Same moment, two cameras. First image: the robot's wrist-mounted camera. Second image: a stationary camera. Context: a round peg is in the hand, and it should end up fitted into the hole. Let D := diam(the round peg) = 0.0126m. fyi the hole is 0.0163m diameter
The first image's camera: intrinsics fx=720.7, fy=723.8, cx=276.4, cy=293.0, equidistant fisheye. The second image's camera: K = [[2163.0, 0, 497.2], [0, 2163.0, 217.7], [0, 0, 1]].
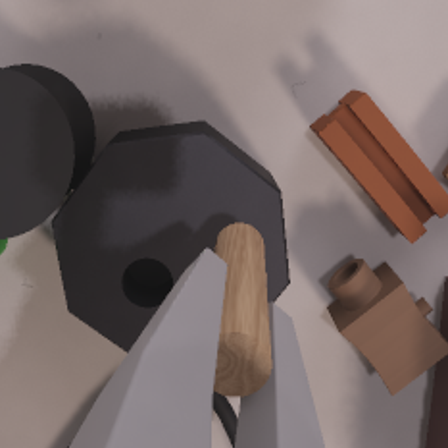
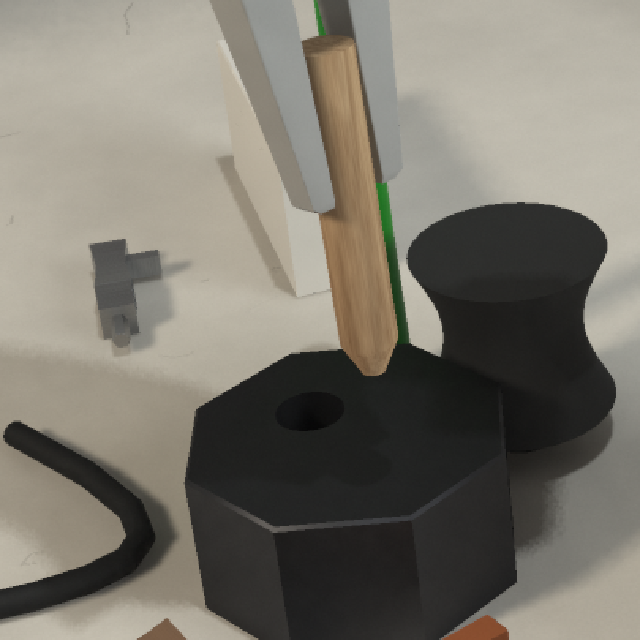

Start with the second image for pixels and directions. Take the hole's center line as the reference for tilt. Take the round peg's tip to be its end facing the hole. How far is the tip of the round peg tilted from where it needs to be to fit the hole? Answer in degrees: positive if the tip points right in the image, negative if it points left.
+2°

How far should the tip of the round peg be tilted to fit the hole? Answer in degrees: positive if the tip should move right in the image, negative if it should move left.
-2°

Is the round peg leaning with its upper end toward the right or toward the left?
Its upper end is leaning toward the left.

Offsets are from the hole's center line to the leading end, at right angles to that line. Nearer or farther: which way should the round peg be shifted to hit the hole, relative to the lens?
Farther

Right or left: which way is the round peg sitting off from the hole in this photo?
right

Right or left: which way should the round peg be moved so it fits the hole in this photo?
left

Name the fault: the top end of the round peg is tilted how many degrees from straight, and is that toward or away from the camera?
4 degrees away from the camera
